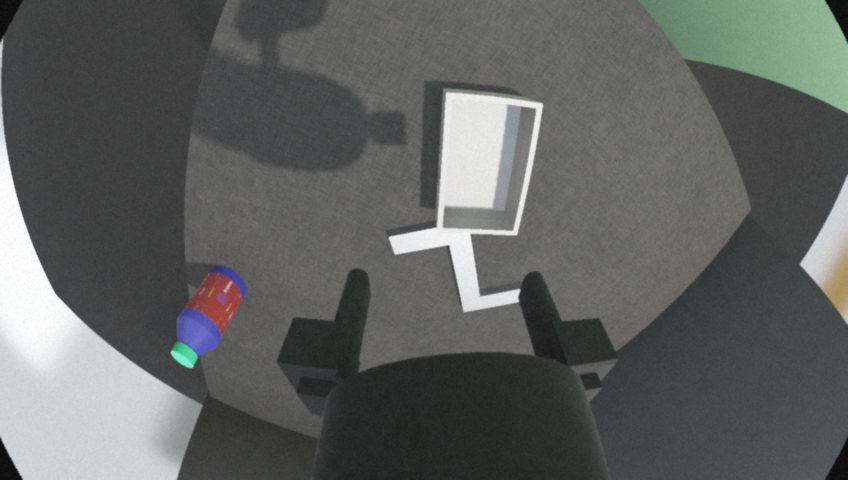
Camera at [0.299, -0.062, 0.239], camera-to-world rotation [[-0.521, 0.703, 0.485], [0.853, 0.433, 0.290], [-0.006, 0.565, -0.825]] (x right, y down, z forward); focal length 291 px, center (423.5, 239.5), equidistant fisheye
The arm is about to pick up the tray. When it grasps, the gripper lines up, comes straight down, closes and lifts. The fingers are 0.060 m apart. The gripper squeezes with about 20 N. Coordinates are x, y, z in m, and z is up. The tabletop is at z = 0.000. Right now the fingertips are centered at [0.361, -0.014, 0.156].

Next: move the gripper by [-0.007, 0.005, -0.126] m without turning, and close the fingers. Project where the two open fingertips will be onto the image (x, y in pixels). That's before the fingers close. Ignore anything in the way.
[407, 164] and [486, 167]

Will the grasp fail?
No.
